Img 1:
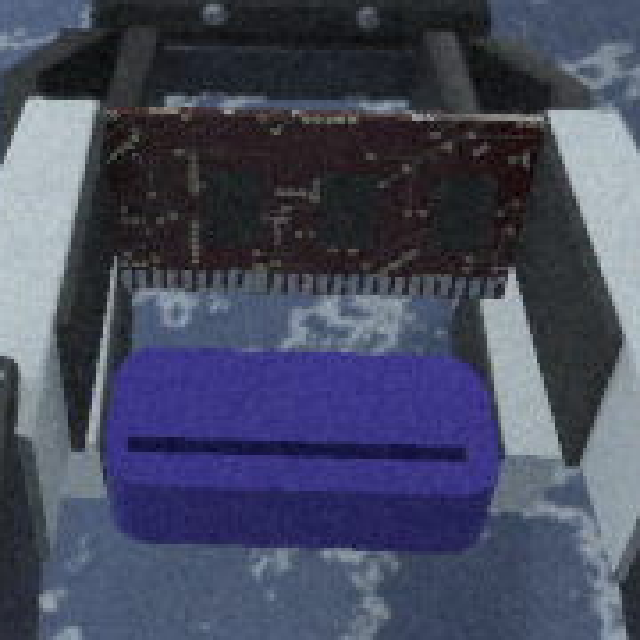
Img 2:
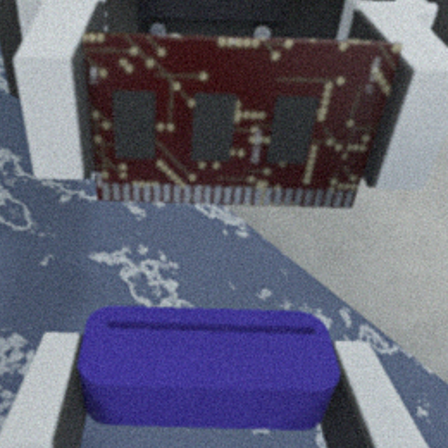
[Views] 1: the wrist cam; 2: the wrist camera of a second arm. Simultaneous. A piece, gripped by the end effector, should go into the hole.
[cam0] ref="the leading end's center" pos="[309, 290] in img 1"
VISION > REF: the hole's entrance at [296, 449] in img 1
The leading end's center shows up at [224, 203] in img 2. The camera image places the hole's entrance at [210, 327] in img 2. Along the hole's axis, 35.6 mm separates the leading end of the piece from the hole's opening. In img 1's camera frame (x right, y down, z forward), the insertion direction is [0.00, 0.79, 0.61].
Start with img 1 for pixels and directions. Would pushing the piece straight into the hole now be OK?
Yes. It's lined up and straight, so slide it straight in.
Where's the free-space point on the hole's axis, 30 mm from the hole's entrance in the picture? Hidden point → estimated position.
[306, 318]
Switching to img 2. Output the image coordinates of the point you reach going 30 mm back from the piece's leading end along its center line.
[242, 39]
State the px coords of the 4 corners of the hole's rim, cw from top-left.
[106, 320], [313, 326], [315, 334], [105, 328]
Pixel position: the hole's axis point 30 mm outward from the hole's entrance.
[221, 226]
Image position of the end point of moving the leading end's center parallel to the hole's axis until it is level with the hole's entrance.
[210, 327]
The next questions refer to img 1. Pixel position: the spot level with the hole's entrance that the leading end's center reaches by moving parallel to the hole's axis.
[296, 449]
